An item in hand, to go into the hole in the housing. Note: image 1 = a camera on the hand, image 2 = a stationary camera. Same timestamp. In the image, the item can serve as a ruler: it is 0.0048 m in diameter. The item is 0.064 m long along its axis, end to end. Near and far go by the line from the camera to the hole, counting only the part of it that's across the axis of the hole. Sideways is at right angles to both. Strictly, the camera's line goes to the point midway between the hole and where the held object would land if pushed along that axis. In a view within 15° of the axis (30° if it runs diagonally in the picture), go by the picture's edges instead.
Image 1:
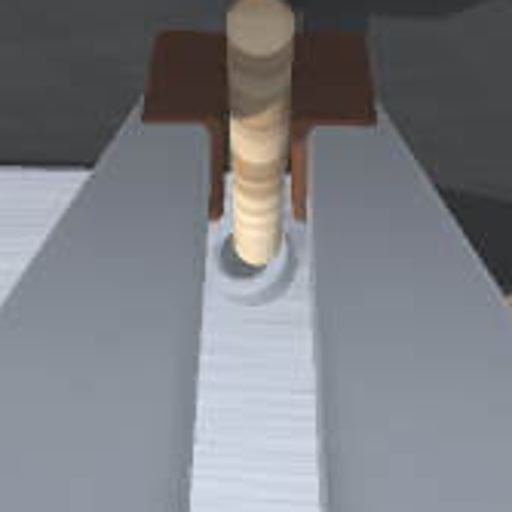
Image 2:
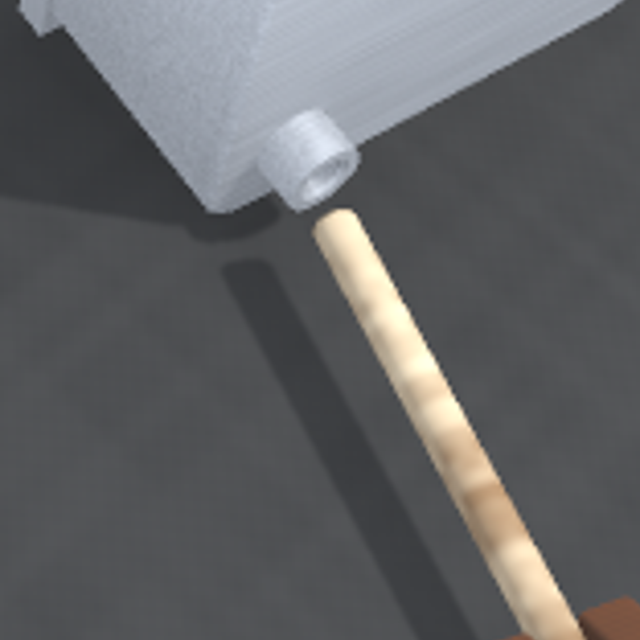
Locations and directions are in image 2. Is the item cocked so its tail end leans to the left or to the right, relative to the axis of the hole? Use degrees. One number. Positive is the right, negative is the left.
-11
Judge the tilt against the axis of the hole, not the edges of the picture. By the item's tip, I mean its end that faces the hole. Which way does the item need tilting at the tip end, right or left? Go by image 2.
Left
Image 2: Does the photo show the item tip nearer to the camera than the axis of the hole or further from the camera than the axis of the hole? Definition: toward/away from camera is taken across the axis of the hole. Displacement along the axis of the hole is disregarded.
Nearer
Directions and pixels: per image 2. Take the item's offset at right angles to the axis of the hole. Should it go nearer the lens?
No
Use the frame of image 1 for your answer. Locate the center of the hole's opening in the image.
(243, 251)
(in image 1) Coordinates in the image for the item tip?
(257, 242)
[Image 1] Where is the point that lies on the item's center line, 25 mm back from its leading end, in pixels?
(258, 174)
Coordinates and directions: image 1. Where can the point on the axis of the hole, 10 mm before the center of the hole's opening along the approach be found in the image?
(222, 228)
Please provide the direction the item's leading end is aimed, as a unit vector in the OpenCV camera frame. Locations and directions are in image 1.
[0.01, 0.35, 0.94]
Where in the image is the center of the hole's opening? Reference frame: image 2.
(324, 180)
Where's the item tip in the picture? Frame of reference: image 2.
(331, 219)
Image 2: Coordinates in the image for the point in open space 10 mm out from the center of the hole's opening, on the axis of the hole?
(387, 255)
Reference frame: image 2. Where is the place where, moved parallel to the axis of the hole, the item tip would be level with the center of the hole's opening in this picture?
(307, 189)
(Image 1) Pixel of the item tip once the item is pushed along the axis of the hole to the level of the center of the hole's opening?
(265, 251)
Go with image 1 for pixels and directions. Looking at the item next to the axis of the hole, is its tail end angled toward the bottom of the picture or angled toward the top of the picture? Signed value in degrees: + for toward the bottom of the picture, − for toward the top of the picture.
-1
